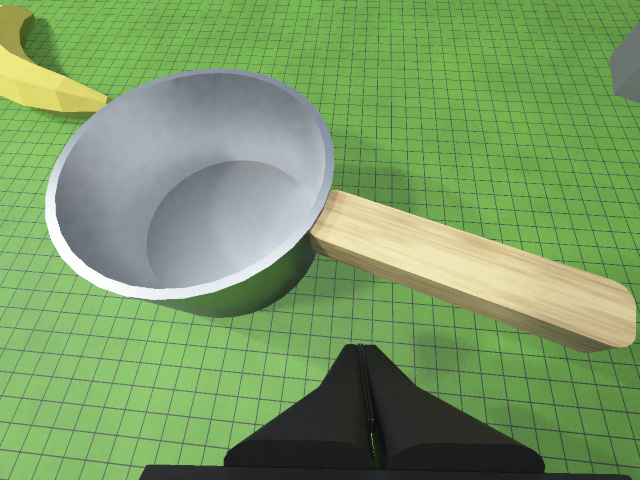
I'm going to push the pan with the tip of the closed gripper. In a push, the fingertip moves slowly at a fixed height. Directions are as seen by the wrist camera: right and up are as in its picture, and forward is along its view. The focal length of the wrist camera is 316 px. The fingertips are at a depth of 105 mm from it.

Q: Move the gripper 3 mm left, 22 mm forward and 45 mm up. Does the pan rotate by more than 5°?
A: Yes.
